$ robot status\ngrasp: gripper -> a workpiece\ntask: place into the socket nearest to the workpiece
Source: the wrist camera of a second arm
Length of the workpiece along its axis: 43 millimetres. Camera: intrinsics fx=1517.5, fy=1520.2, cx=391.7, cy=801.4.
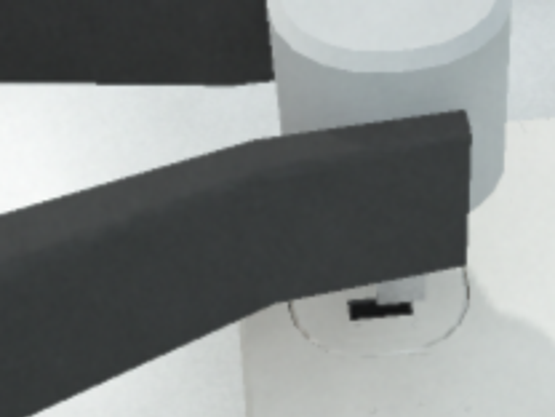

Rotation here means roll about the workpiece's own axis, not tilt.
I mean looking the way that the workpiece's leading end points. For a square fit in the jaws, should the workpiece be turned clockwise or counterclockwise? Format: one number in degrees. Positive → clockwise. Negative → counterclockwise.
-4.1
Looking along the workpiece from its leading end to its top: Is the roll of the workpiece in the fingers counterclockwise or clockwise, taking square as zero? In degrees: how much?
counterclockwise, 4.1°
